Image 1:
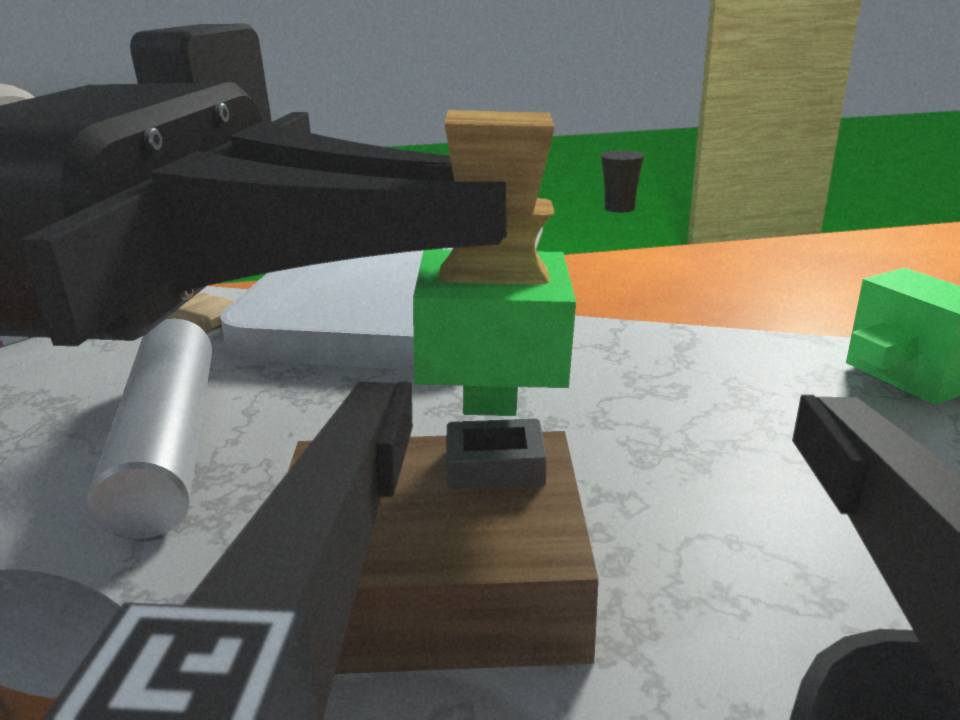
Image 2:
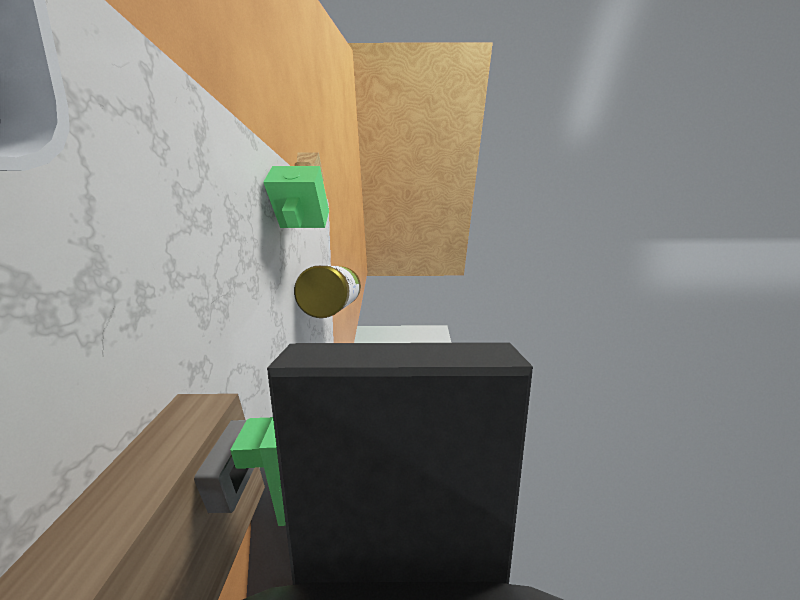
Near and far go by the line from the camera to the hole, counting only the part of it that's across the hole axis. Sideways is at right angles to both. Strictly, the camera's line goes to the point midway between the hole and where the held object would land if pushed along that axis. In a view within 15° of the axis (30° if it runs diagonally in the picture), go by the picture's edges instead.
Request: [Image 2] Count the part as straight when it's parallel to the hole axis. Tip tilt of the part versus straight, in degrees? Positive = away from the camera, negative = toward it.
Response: -2.0°
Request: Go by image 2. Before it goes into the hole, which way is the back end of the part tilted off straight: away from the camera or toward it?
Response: The back end is tilted 2.0° away from the camera.
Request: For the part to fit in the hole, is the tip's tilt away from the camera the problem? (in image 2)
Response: No
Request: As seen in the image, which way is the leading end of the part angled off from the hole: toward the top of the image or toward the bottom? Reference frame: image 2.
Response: bottom
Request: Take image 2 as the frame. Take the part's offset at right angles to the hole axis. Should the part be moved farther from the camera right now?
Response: Yes
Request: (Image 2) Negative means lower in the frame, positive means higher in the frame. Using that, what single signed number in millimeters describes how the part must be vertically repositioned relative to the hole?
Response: -6.9 mm
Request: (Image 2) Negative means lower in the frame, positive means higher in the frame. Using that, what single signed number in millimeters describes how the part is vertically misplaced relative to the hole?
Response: +6.9 mm
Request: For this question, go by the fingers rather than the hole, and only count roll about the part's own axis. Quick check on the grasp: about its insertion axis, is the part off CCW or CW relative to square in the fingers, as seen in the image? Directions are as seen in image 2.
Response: CCW
